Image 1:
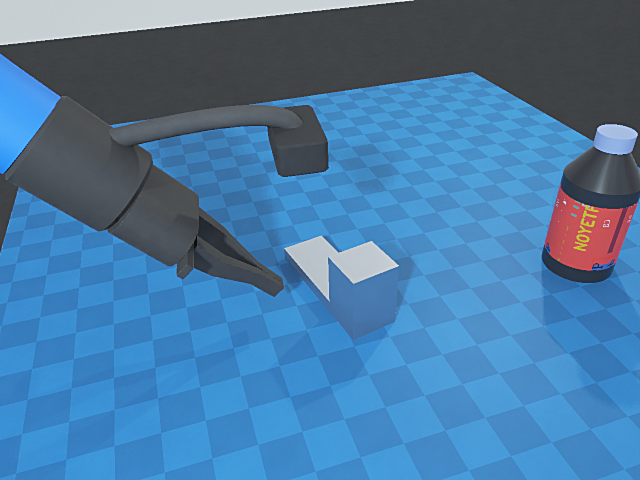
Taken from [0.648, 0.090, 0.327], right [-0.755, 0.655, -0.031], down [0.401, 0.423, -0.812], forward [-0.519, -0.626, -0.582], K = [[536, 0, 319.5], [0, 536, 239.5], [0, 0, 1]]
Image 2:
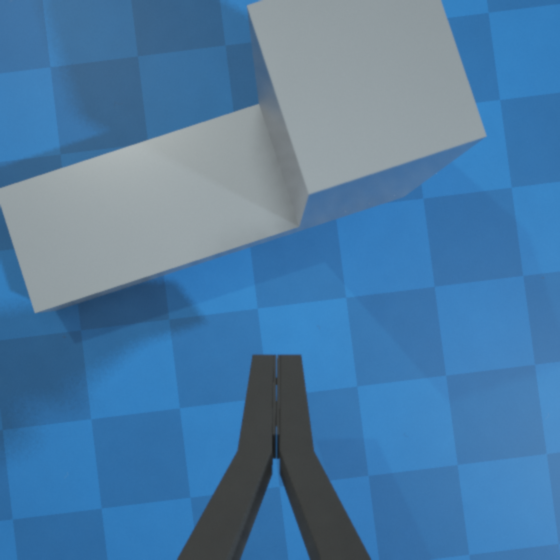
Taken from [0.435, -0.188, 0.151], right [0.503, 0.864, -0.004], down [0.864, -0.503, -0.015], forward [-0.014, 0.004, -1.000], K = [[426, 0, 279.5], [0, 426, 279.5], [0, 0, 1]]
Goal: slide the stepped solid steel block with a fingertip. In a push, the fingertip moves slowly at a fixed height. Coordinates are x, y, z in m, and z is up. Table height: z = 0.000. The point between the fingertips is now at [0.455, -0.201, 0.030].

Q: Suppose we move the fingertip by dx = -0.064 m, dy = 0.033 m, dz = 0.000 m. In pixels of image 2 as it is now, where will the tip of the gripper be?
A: [262, 113]

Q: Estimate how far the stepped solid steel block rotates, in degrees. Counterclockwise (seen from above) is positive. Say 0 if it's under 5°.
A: 0
